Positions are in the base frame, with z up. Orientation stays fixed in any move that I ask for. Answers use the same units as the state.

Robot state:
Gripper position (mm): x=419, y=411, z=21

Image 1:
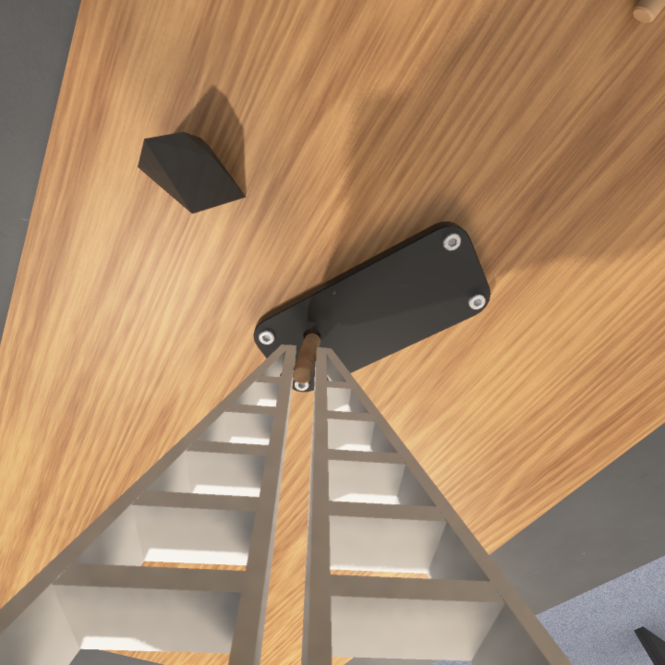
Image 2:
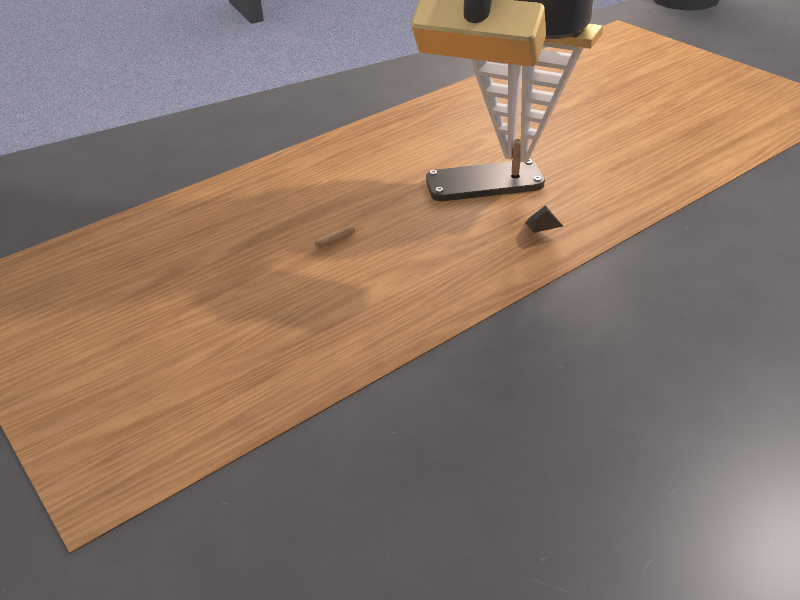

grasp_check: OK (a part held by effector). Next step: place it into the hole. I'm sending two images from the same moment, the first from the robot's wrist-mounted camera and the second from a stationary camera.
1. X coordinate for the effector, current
419
